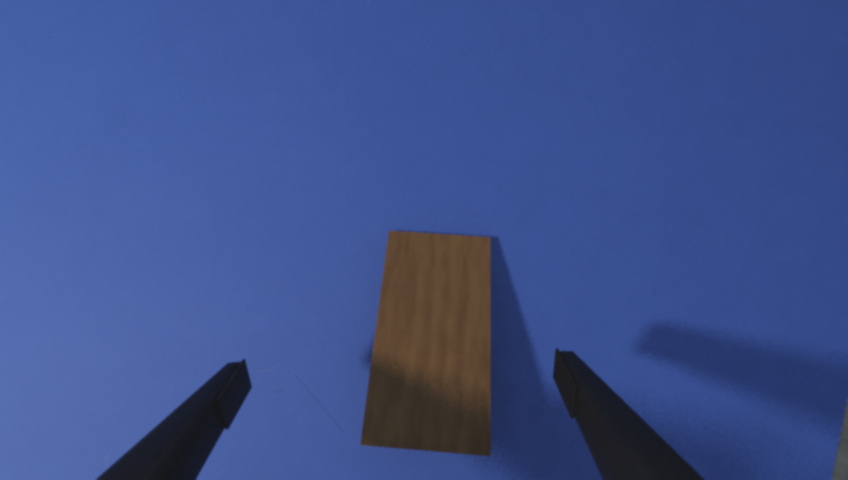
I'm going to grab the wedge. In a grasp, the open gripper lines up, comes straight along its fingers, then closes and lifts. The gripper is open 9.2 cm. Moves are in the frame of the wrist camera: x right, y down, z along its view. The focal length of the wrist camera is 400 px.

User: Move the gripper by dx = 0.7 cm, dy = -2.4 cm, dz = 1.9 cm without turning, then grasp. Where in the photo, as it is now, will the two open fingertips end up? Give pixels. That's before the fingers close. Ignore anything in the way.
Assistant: (294, 285) and (557, 275)

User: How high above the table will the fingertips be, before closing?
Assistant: 2.0 cm

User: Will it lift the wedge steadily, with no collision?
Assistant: No

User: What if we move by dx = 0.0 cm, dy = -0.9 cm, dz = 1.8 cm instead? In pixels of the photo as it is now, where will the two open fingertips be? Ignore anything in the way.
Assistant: (271, 329) and (536, 320)

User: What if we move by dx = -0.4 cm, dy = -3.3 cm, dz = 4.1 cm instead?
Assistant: (284, 257) and (511, 248)
